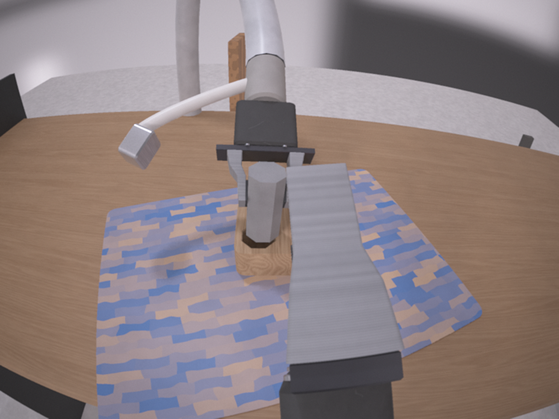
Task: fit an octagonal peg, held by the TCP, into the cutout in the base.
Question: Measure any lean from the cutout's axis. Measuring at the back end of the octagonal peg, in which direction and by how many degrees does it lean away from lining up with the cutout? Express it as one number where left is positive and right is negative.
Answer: -3°
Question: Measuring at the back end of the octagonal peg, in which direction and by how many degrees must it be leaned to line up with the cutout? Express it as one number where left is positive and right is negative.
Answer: +3°
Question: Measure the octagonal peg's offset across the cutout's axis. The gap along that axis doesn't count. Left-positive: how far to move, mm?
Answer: 4 mm
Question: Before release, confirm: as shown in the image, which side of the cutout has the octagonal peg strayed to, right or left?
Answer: Right
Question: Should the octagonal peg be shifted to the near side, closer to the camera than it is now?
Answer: Yes
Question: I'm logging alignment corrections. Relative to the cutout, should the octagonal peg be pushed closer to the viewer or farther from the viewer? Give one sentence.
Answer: It should be pushed closer to the viewer.
